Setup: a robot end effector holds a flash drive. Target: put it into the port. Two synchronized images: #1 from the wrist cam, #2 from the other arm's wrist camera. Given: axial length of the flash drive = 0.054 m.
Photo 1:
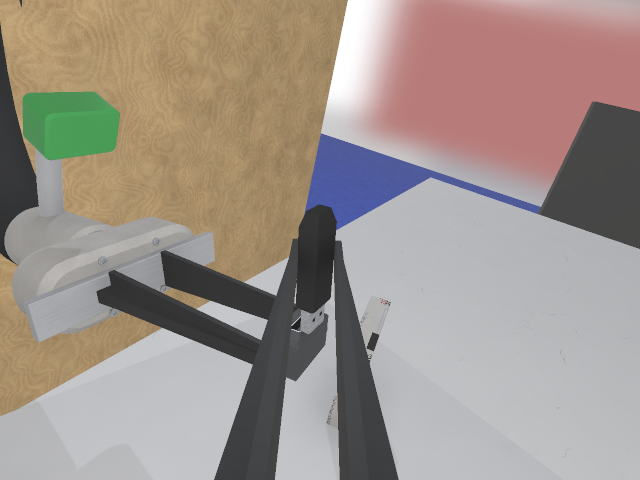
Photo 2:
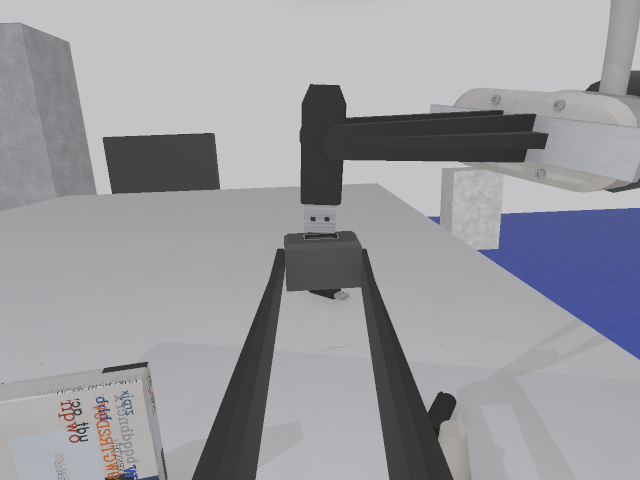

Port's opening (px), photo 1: [301, 322]
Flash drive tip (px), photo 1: [312, 325]
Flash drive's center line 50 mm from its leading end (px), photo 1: [318, 218]
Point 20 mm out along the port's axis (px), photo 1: [304, 282]
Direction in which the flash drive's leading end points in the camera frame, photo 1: [-0.06, 0.89, 0.44]
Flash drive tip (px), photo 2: [319, 231]
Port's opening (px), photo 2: [321, 236]
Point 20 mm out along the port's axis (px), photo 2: [320, 185]
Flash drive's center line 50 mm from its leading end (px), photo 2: [324, 96]
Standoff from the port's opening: 0.4 mm
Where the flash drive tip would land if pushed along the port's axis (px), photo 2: [319, 231]
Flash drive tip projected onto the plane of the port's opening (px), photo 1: [312, 326]
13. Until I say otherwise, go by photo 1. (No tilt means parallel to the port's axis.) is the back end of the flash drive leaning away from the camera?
no
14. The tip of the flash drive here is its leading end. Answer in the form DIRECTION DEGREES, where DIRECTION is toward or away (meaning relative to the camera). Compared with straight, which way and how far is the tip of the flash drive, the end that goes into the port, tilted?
away 2.0
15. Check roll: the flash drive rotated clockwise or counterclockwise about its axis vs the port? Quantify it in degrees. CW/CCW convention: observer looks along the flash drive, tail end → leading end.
Clockwise, 5.5°
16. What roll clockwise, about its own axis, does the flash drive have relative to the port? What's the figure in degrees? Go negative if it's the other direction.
5.5
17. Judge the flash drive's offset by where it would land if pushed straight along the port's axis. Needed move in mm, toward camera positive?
-2.1 mm
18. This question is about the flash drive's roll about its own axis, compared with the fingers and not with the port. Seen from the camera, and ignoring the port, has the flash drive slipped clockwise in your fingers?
Yes
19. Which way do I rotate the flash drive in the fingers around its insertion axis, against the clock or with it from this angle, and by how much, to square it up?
Against the clock, 31.4°
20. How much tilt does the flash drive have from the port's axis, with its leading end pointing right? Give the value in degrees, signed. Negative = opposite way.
1.4
